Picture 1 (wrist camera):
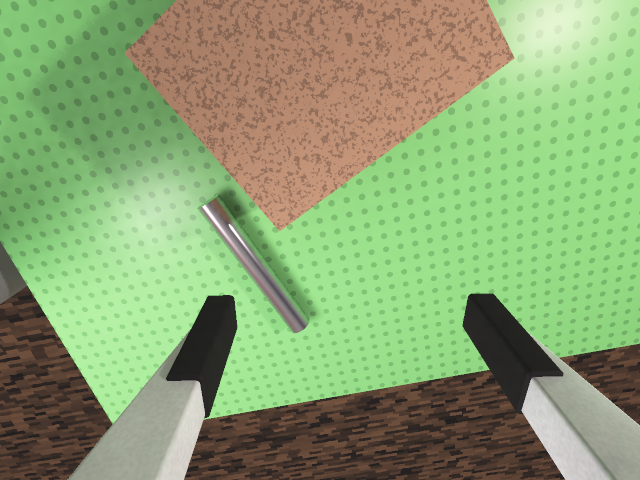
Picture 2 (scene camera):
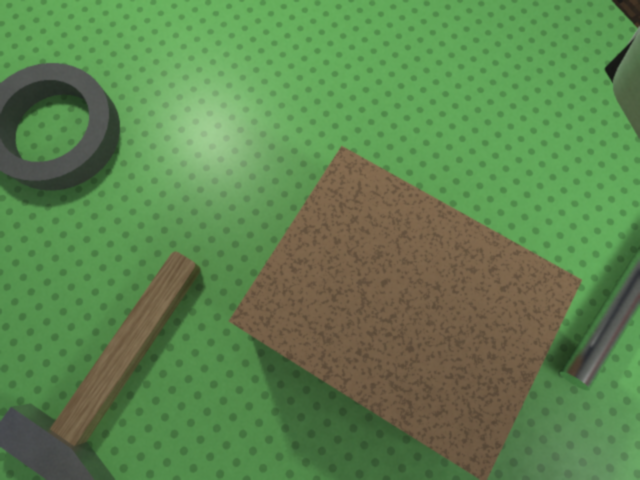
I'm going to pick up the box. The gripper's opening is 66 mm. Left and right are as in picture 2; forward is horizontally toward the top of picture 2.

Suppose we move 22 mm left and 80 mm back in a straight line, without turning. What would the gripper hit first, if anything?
Nothing
